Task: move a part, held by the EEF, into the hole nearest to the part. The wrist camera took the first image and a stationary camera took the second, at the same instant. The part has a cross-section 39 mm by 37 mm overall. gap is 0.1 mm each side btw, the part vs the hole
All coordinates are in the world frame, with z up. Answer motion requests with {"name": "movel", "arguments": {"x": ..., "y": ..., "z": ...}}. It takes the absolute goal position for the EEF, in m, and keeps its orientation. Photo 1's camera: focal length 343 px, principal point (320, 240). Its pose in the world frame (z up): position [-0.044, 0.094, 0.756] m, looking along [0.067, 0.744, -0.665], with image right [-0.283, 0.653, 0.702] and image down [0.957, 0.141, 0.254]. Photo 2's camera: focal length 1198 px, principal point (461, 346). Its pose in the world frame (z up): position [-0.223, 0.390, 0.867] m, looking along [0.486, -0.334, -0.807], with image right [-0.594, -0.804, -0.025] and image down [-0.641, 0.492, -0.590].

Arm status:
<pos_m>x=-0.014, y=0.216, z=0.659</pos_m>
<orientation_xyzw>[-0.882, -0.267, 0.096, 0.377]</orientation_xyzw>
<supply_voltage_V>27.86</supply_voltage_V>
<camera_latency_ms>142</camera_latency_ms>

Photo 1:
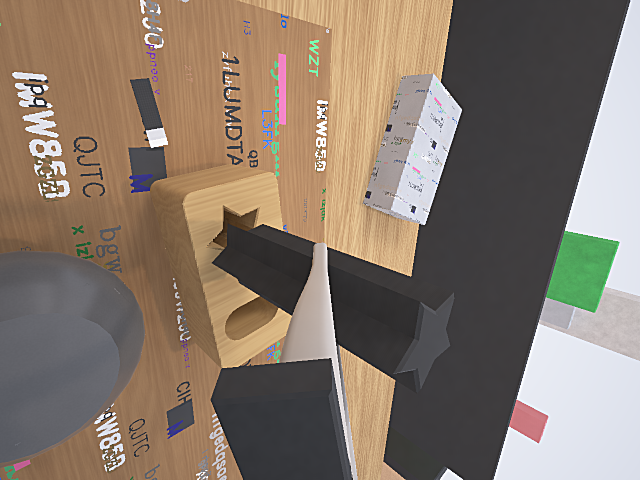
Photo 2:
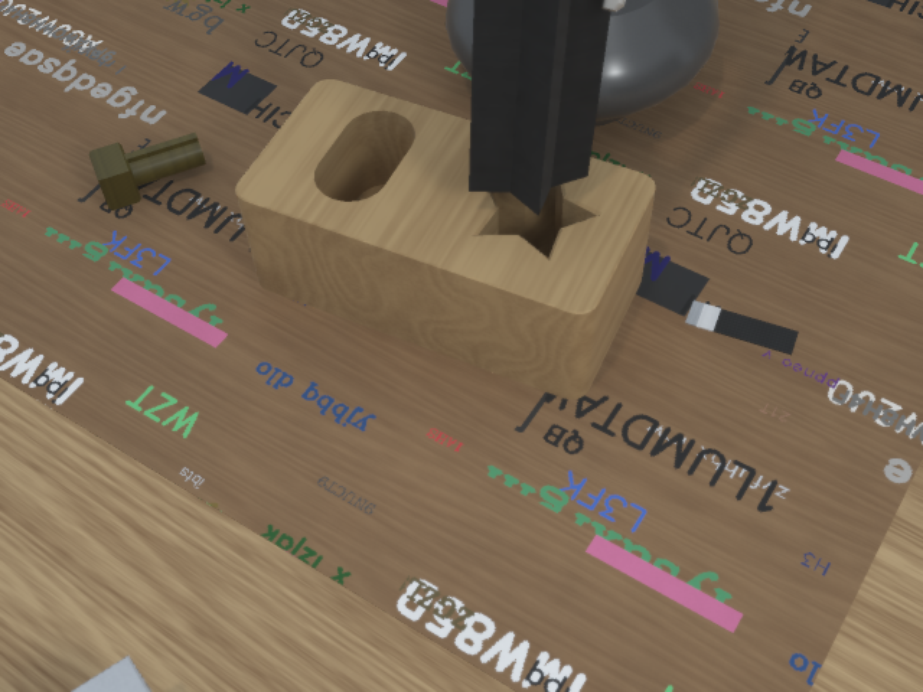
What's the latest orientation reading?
[-0.882, -0.267, 0.096, 0.377]
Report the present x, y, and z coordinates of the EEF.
x=-0.014, y=0.216, z=0.659
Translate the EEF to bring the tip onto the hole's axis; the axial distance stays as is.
{"name": "movel", "arguments": {"x": -0.021, "y": 0.218, "z": 0.659}}
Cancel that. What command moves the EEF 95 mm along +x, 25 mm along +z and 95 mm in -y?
{"name": "movel", "arguments": {"x": 0.081, "y": 0.121, "z": 0.684}}
